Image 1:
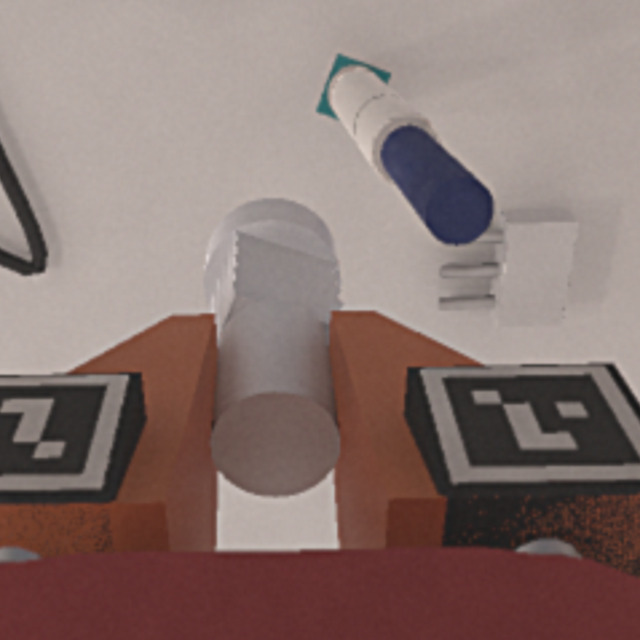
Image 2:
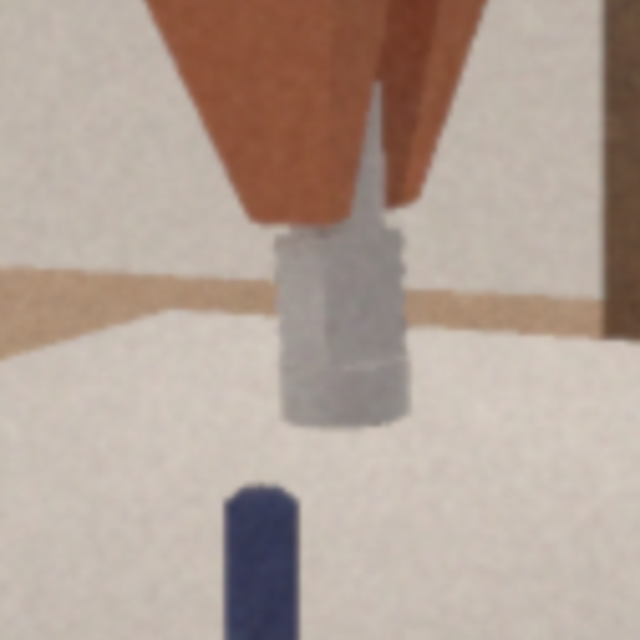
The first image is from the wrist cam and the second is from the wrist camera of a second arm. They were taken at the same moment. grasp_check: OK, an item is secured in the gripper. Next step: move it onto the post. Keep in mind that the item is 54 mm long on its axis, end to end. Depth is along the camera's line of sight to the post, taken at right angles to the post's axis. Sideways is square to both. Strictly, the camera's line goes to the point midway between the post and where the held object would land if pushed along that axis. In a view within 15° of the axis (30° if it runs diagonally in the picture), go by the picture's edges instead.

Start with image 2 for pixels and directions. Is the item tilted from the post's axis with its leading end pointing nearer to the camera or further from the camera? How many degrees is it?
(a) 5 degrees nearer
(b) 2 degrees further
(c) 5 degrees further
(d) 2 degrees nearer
a
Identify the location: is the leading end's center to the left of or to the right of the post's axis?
Right
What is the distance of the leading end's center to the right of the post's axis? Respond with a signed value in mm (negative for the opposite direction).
13.3
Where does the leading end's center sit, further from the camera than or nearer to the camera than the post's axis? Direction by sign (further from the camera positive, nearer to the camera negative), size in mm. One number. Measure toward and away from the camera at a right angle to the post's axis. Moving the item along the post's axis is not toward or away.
30.1
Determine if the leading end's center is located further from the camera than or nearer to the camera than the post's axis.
Further
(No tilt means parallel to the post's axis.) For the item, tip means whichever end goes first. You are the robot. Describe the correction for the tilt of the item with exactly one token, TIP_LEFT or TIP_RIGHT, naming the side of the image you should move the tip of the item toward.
TIP_LEFT
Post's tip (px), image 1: (462, 215)
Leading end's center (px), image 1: (271, 260)
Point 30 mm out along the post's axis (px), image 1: (514, 273)
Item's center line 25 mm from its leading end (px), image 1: (273, 331)
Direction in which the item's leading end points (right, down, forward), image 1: [0.01, -0.55, 0.83]
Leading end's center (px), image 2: (346, 414)
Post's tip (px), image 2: (261, 492)
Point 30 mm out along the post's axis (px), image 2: (261, 299)
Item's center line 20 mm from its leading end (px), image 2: (340, 295)
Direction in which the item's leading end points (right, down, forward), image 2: [0.07, 0.96, 0.28]
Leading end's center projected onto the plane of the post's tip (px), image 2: (345, 429)
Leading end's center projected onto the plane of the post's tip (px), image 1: (271, 255)
